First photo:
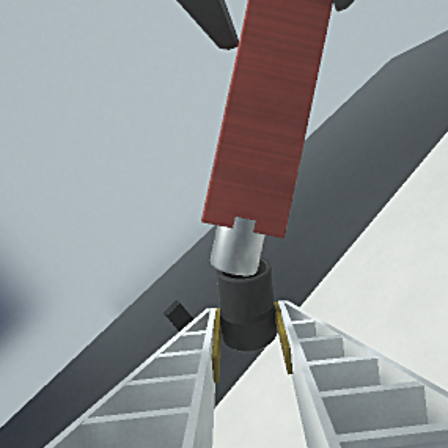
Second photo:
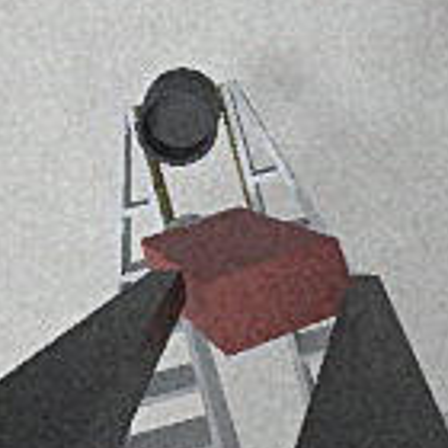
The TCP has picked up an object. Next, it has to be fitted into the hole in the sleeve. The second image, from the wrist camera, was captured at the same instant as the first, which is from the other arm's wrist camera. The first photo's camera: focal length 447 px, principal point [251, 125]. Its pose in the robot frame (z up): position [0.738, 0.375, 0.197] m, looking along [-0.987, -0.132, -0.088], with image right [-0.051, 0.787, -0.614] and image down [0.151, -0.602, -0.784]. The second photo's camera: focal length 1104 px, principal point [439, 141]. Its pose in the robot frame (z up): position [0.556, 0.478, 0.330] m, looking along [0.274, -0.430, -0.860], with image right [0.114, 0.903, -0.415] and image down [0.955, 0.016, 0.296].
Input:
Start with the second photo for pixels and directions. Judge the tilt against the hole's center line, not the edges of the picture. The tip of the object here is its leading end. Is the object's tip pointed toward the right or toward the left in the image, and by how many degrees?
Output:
Toward the left, 10.3°

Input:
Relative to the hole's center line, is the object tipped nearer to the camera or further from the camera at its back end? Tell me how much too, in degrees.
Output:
Nearer, 16.4°

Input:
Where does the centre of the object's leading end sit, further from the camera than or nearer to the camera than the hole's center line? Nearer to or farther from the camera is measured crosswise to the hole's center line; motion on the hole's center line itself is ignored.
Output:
Further

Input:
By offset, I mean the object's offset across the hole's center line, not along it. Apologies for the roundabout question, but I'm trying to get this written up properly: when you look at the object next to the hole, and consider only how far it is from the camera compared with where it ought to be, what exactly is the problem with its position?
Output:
It's too far from the camera
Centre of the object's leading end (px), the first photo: [233, 267]
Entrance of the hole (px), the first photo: [244, 267]
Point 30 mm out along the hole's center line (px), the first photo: [235, 171]
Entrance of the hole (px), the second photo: [176, 127]
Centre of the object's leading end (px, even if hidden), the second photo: [189, 242]
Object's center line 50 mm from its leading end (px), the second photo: [244, 274]
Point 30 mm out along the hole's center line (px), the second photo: [164, 167]
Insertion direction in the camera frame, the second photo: [-0.15, -0.26, 0.95]
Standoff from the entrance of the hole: 10.8 mm
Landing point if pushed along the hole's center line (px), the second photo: [193, 225]
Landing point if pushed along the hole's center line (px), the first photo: [236, 306]

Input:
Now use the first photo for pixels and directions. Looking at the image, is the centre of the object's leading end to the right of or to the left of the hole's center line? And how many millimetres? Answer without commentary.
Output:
Left, 3.0 mm

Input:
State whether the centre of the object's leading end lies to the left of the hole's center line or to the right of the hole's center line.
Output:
Left

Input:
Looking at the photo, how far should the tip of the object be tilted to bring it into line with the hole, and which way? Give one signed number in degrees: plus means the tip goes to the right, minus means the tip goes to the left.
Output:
16.9°

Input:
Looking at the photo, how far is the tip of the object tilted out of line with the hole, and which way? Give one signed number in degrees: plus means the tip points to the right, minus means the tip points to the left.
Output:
-16.9°
